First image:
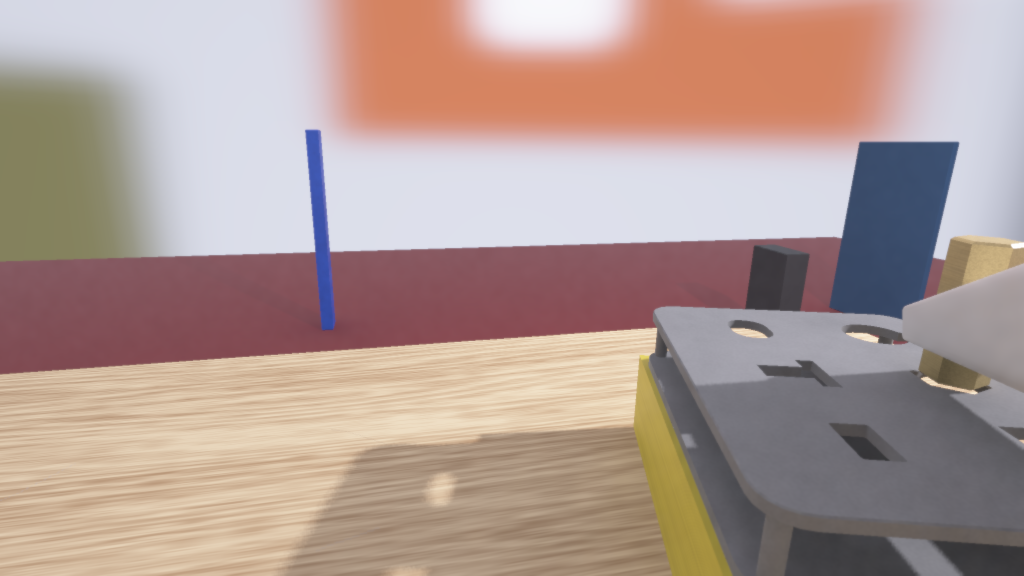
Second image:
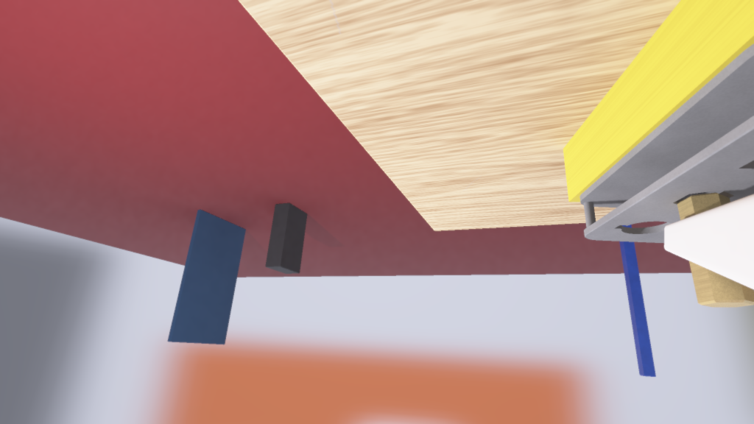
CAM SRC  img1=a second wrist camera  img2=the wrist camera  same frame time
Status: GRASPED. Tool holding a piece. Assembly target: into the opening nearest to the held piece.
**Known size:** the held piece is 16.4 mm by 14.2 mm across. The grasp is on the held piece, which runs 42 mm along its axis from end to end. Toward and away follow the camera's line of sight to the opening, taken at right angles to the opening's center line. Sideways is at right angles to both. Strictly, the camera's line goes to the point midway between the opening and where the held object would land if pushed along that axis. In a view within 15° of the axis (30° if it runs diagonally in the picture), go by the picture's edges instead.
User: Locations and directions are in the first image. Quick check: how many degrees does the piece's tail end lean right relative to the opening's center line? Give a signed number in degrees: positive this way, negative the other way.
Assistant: 0.3
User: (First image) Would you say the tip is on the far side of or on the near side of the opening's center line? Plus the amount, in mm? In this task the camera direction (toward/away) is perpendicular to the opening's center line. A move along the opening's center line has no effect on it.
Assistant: 0.0 mm
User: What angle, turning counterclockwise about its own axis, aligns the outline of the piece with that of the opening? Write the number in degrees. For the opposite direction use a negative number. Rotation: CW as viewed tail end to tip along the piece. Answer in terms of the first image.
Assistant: 0.0
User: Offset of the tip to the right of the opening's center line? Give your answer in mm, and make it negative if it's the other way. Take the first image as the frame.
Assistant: 0.6
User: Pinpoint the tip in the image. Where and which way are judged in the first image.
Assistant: [952, 379]
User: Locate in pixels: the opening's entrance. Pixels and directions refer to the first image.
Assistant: [949, 379]
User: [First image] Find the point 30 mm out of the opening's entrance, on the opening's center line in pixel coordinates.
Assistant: [974, 281]
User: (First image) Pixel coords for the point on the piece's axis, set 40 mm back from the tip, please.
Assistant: [987, 245]
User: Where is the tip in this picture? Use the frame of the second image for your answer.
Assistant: [702, 199]
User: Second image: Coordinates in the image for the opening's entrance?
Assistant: [702, 199]
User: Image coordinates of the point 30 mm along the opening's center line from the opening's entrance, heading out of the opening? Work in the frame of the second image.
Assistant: [719, 273]
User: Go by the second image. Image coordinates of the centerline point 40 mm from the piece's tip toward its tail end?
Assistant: [725, 300]
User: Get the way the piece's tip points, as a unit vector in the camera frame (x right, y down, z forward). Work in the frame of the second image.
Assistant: [0.07, -0.94, 0.34]
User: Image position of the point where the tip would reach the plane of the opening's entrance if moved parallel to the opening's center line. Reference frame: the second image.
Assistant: [702, 199]
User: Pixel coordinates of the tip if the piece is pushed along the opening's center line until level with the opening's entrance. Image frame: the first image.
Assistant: [951, 379]
